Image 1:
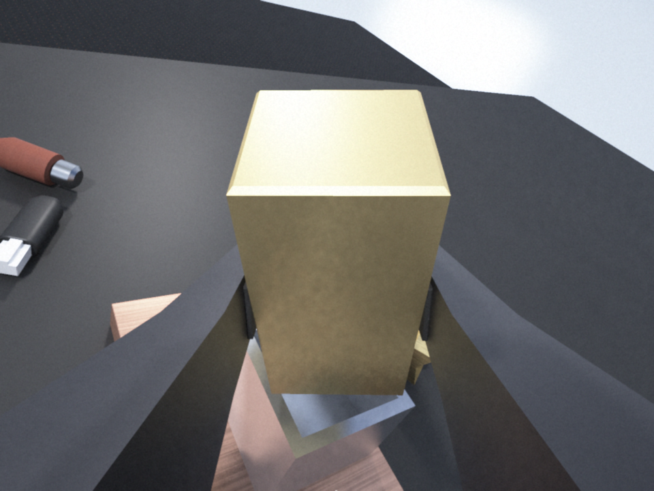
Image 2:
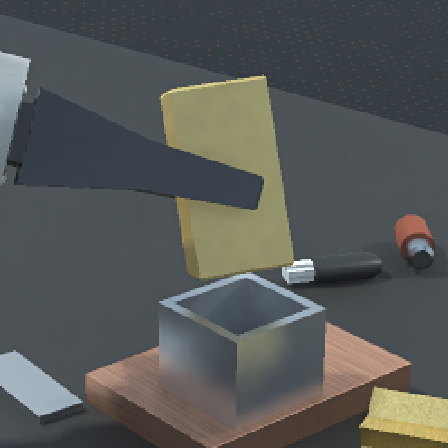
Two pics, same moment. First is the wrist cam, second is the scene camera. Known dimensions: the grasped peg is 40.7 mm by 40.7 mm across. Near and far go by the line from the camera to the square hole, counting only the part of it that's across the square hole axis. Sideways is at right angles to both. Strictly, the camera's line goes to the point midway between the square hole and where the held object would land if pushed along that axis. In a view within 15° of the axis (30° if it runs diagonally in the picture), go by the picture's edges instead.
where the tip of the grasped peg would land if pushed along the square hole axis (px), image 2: [239, 304]
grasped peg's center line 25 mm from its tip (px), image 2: [231, 213]
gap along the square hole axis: 15.9 mm
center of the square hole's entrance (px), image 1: [325, 364]
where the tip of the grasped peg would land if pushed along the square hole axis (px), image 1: [321, 365]
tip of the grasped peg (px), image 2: [240, 270]

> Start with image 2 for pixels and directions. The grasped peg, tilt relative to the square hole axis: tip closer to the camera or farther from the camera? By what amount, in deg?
20° closer
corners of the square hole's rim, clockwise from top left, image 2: [174, 302], [246, 277], [310, 308], [237, 335]
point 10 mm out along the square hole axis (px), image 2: [242, 284]

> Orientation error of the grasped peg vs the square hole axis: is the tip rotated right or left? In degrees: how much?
10° right
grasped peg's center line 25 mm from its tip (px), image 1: [337, 294]
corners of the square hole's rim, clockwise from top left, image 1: [251, 331], [342, 310], [398, 398], [302, 437]
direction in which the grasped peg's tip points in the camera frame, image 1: [0.01, 0.71, 0.71]
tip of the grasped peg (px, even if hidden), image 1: [337, 339]

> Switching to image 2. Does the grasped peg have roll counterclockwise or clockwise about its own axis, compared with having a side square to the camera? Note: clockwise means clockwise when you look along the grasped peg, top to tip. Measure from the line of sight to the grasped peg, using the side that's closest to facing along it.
counterclockwise

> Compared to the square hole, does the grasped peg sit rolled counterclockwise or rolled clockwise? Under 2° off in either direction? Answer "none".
clockwise

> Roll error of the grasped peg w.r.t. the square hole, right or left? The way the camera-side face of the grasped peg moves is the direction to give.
left

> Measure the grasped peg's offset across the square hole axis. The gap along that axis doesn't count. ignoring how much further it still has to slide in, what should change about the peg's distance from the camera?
make it closer
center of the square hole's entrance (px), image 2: [242, 305]
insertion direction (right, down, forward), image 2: [-0.02, 0.91, 0.41]
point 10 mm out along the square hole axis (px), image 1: [334, 348]

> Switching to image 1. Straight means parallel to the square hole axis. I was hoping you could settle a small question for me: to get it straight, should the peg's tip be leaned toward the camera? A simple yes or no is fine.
Yes

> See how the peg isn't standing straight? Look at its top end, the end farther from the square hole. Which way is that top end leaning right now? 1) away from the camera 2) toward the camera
2
